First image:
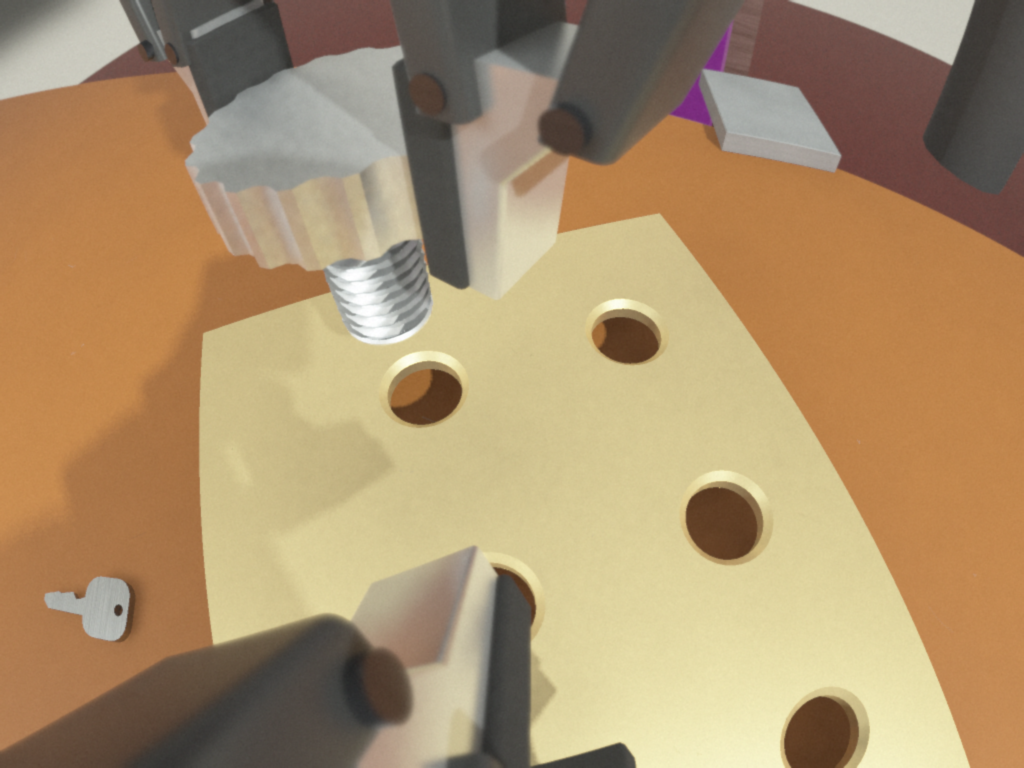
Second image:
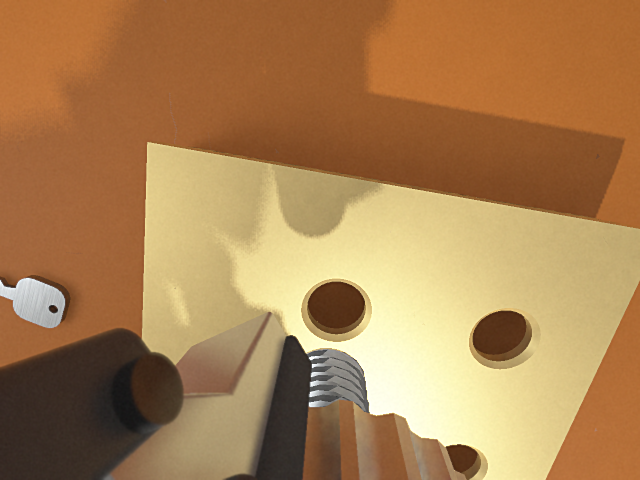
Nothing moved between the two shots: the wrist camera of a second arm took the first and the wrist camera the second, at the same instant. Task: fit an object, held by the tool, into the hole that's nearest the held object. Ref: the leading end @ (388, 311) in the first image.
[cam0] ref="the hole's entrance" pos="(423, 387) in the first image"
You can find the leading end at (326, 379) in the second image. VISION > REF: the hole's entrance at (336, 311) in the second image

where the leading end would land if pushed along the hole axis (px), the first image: (415, 396)
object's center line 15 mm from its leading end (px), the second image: (325, 424)

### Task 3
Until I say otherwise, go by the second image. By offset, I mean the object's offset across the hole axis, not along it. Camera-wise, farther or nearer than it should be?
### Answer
Farther

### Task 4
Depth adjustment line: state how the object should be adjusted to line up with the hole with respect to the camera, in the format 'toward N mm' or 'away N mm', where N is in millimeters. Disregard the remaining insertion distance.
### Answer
toward 1 mm
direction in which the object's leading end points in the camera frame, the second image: [0.03, -0.29, 0.96]

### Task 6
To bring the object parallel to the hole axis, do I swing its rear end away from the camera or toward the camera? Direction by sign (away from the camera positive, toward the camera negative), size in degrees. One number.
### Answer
0
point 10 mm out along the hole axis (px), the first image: (417, 365)
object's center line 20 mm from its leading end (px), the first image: (368, 240)
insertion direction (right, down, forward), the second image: [0.03, -0.30, 0.95]
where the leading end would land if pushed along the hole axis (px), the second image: (327, 314)
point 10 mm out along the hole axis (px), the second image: (336, 326)

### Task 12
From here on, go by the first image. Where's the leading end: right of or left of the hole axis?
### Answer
left
